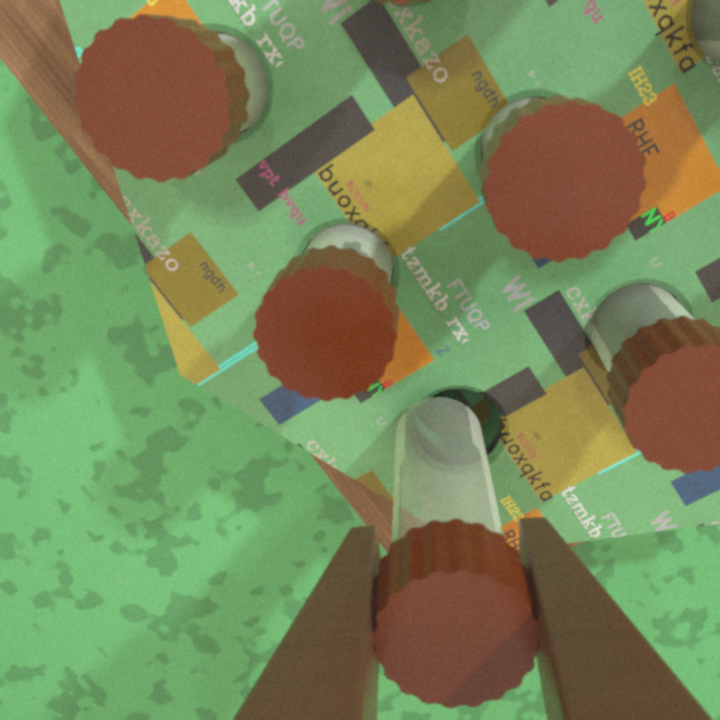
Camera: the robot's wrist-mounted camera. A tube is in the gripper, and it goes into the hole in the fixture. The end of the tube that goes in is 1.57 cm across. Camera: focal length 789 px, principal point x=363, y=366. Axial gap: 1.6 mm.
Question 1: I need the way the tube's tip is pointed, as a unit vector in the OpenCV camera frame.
[0.05, -0.34, 0.94]
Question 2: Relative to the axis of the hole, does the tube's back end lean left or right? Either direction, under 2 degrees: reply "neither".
neither
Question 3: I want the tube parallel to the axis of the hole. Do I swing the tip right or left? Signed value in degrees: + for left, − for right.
-1
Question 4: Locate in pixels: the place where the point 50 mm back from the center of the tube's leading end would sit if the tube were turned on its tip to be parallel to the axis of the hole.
x=444, y=618
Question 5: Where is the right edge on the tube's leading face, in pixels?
x=476, y=432
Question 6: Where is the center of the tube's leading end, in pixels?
x=438, y=434
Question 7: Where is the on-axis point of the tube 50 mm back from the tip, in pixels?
x=452, y=603
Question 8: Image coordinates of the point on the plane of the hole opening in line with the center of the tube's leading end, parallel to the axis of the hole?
x=438, y=430
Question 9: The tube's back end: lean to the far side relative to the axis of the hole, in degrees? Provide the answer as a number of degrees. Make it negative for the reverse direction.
-3
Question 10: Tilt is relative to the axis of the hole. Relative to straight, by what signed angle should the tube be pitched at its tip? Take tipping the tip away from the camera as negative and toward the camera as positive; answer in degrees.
+3°
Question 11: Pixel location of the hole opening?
x=458, y=430
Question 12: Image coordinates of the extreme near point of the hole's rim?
x=456, y=391
